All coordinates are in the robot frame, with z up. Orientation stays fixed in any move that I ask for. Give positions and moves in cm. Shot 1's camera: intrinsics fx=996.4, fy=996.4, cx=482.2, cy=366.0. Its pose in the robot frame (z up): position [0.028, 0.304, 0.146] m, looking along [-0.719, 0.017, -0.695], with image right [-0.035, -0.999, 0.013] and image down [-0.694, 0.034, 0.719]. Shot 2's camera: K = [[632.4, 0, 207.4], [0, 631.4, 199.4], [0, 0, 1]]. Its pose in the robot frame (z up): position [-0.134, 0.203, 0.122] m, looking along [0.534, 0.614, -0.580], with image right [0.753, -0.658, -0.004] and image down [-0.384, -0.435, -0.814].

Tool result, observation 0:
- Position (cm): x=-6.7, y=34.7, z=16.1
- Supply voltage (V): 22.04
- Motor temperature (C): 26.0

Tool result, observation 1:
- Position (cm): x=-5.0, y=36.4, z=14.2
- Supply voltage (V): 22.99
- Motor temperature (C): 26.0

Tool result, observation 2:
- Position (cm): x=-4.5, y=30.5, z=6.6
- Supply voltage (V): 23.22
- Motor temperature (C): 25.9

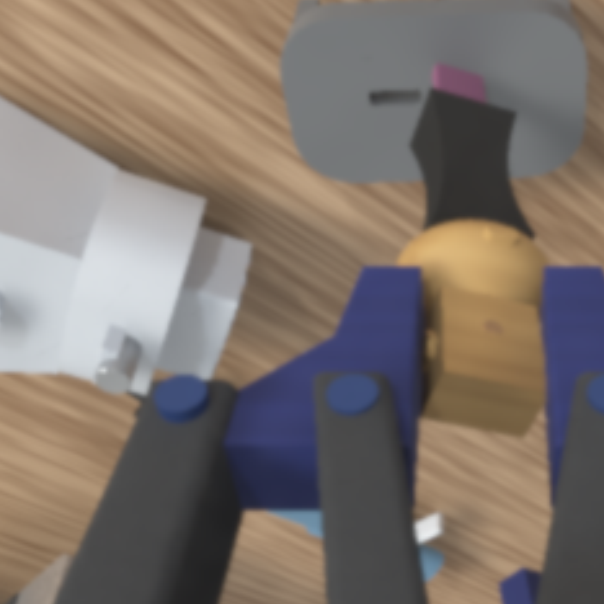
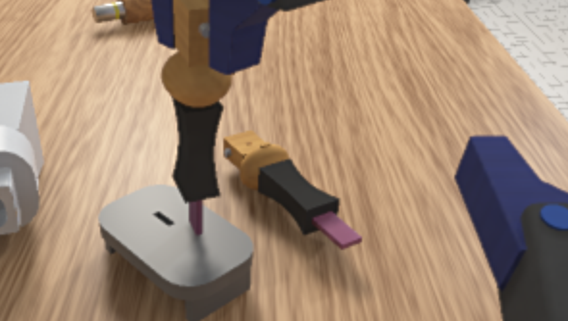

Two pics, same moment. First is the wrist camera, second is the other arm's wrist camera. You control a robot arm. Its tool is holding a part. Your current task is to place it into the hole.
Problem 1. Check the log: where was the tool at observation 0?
x=-6.7, y=34.7, z=16.1
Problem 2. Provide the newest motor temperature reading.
25.9 C
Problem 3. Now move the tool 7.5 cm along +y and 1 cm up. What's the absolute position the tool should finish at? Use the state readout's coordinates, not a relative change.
x=-4.5, y=38.0, z=7.6
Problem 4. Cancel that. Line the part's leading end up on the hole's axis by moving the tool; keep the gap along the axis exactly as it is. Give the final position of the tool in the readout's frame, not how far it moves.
x=-4.9, y=31.4, z=6.6
